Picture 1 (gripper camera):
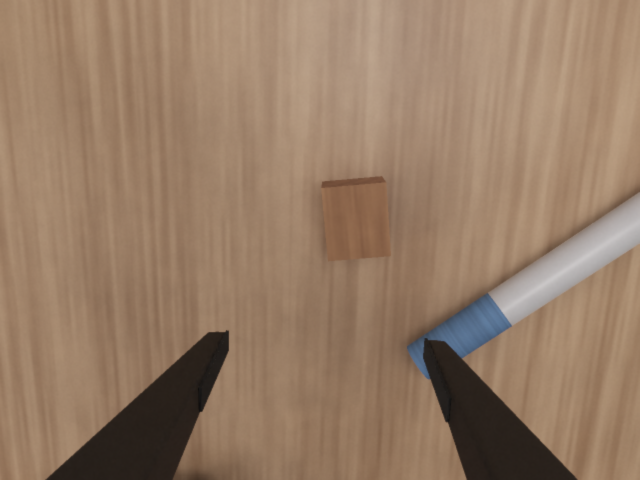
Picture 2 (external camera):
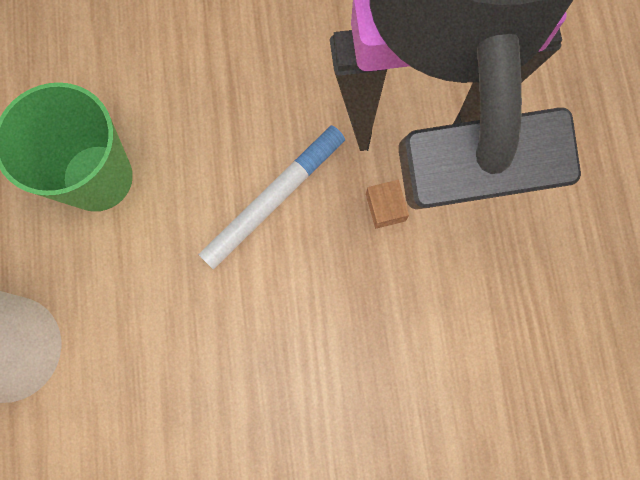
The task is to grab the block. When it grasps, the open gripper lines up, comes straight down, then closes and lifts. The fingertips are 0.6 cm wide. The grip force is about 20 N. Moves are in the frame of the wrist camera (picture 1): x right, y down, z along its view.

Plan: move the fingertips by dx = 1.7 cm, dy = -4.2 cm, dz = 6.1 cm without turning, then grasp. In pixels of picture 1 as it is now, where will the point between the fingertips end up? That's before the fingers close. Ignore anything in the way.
(367, 205)

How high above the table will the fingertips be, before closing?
1.1 cm

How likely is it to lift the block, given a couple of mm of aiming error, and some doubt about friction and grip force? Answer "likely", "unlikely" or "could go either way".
likely
